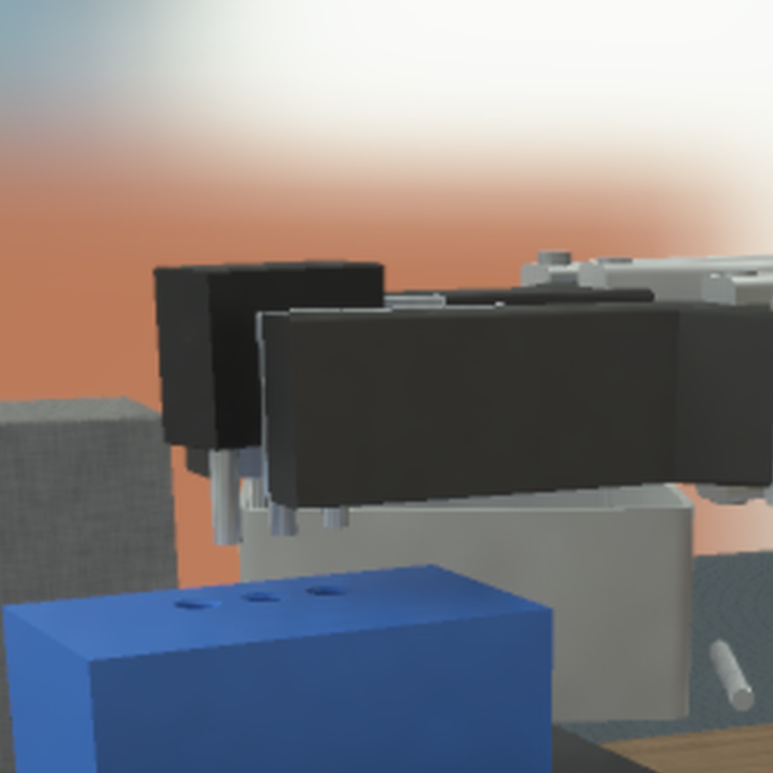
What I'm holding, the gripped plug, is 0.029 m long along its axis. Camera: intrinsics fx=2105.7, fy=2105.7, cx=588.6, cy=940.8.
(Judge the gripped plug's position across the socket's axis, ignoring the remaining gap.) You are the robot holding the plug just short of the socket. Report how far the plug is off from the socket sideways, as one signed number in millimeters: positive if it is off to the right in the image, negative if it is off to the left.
+2 mm

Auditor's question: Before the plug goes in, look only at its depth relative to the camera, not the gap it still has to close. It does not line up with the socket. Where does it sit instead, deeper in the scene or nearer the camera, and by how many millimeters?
Deeper in the scene, 3 mm

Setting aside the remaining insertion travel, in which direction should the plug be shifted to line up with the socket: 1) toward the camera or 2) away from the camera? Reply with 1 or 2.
1

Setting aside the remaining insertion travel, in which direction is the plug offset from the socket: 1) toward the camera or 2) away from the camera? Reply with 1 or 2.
2
